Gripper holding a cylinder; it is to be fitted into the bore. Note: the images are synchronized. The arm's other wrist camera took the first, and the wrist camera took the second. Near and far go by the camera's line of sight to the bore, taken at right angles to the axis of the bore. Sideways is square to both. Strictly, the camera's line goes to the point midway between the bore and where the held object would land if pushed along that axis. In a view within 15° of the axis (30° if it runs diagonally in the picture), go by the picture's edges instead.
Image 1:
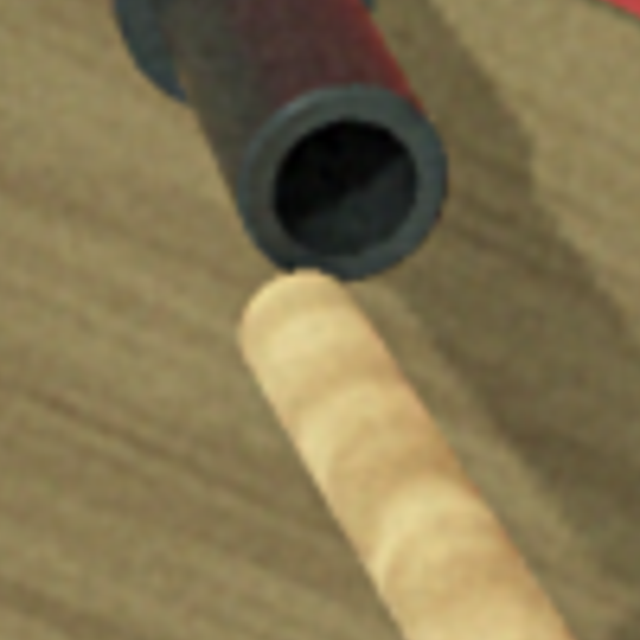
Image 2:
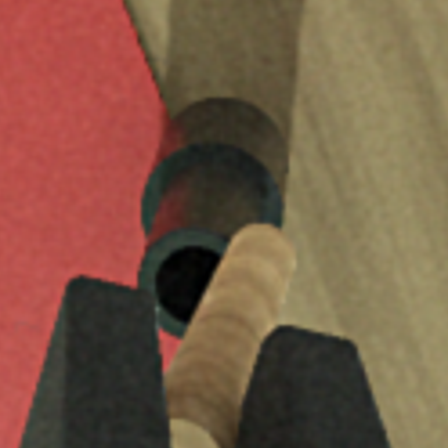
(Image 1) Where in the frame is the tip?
[299, 328]
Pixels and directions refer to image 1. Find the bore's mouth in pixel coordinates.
[345, 188]
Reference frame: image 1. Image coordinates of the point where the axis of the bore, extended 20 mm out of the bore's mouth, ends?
[433, 363]
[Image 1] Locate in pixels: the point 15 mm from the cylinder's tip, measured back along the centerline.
[384, 467]
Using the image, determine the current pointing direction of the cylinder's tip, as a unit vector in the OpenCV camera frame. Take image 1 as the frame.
[-0.28, -0.33, 0.90]
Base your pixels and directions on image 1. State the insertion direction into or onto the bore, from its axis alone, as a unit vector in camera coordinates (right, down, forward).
[-0.21, -0.33, 0.92]
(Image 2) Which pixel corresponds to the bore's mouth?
[195, 285]
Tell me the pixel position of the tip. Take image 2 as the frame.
[261, 257]
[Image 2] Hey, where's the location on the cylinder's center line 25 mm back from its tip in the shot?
[235, 322]
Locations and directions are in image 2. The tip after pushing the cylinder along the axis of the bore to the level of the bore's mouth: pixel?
[262, 251]
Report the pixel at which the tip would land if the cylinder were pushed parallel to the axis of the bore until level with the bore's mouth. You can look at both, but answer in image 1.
[291, 310]
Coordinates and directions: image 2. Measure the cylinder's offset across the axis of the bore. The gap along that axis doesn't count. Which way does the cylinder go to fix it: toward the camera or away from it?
Away from the camera, 4.4 mm.
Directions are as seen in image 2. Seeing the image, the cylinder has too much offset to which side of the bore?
The right
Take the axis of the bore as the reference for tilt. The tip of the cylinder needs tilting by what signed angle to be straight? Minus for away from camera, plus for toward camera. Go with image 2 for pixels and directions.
+3°
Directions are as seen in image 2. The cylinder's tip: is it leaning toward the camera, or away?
away
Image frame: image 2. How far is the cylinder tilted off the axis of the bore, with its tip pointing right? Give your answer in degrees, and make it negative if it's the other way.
3
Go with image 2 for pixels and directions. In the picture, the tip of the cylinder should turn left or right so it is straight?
left
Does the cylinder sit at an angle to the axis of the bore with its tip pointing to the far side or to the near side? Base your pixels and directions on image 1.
Near side
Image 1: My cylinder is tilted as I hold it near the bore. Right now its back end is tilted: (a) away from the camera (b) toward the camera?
a
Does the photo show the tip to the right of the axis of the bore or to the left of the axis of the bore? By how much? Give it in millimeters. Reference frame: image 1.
5.0 mm left
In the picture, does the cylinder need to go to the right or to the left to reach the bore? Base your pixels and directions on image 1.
It needs to go to the right.
